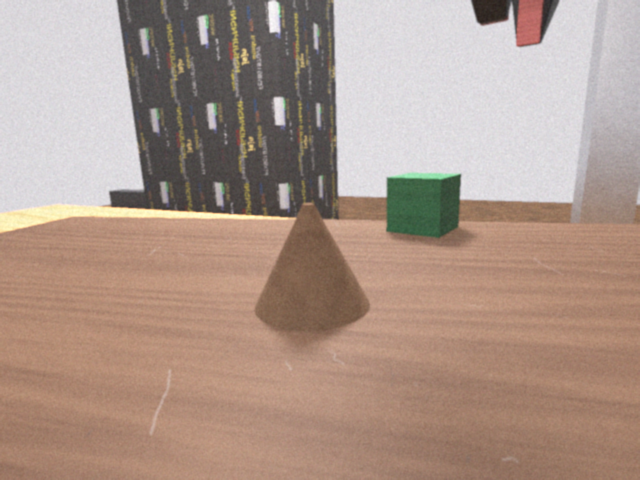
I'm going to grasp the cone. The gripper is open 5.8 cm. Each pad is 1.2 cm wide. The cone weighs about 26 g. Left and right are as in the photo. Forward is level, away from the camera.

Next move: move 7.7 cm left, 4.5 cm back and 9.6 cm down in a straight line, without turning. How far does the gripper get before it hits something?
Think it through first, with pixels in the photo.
Path of the gripper's tip: (512, 35) to (371, 249)
Height above the table: 12.5 cm to 2.9 cm
Nothing is in the way.
Answer: All the way
